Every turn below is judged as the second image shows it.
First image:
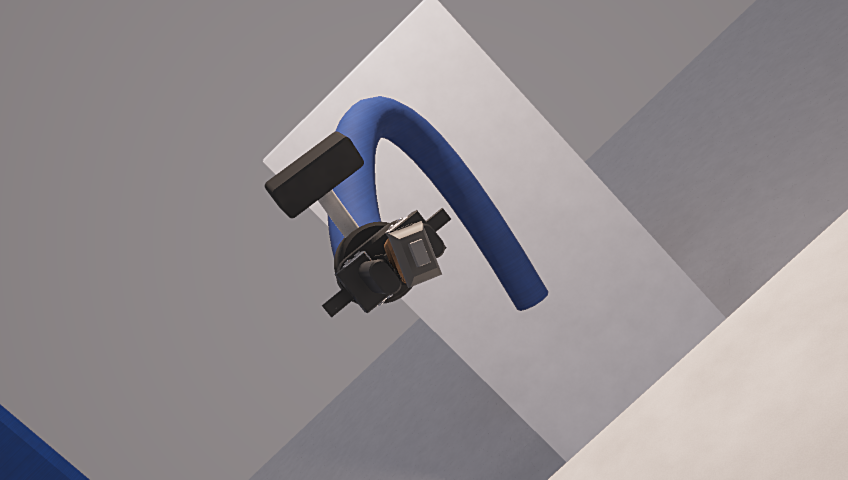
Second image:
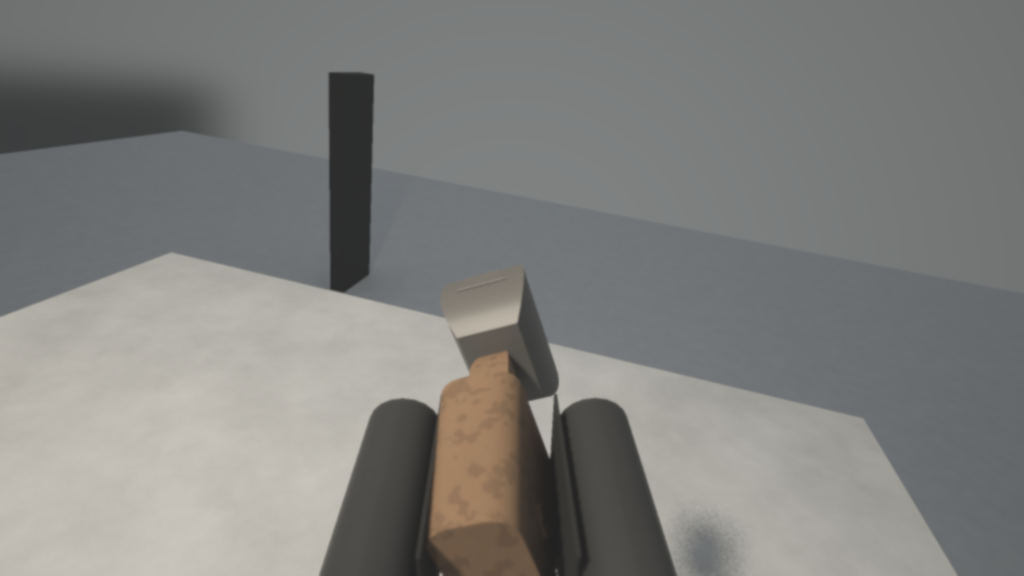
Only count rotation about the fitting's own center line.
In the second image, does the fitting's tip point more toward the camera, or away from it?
Away
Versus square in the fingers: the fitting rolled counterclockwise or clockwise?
Counterclockwise
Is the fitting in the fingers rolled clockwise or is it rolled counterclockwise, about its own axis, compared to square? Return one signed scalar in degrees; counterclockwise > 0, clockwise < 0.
18
